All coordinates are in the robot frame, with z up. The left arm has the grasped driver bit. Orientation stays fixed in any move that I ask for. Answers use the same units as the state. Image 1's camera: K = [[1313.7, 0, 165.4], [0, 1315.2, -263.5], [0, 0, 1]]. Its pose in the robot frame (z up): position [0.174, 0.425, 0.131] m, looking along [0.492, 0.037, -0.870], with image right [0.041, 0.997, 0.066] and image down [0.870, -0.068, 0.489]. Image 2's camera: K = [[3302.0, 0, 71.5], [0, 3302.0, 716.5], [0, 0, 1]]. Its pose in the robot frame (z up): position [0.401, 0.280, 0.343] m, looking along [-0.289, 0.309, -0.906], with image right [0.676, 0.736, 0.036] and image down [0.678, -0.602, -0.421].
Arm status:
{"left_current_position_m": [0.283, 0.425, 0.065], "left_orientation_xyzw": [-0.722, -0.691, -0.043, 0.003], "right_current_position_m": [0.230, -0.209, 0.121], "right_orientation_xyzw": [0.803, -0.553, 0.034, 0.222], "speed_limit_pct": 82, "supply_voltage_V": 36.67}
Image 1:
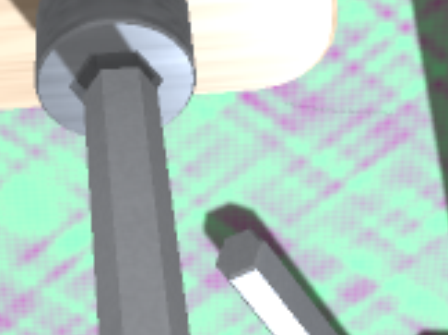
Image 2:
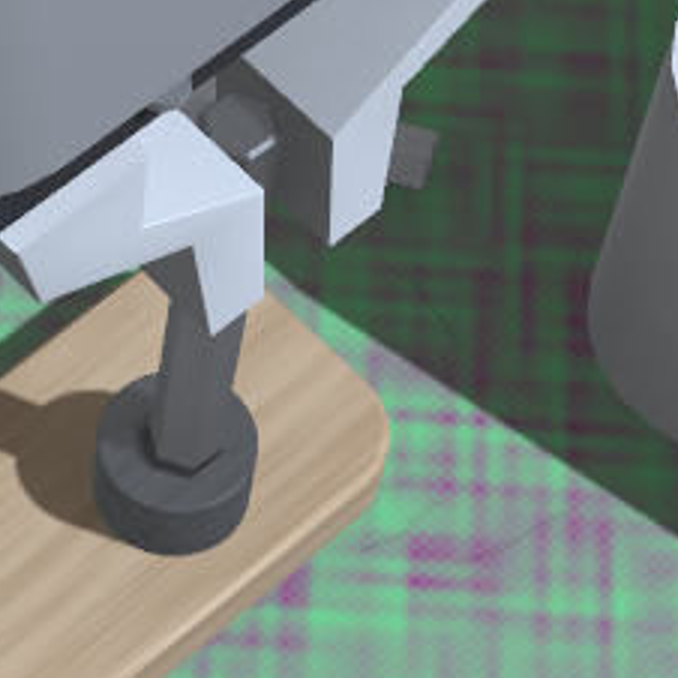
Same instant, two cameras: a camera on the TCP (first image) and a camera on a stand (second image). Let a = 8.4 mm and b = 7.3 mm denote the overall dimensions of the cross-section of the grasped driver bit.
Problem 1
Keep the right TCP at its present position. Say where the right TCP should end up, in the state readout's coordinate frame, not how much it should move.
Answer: [0.230, -0.209, 0.121]
